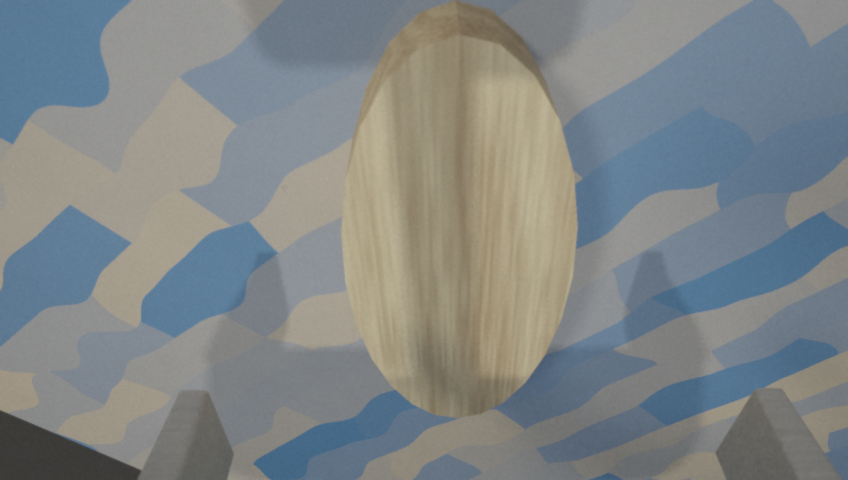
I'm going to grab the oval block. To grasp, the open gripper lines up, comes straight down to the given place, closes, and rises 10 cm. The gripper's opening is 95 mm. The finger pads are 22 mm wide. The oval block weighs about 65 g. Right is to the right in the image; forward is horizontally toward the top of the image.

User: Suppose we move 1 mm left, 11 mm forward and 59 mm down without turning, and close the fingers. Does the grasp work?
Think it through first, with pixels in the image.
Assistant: Open fingertips: (271, 190) and (651, 189)
Their height above the table: 7 mm
Way in: clear.
The fingers overlap it by 11 mm from their tips.
Width at the pads: 56 mm
Once gripped, the pads press on it head-on.
Weight: about 65 g
Center of mass: (457, 255), 20 mm horizontally from the middle of where it's gripped
The pads can hold that.
Answer: Yes
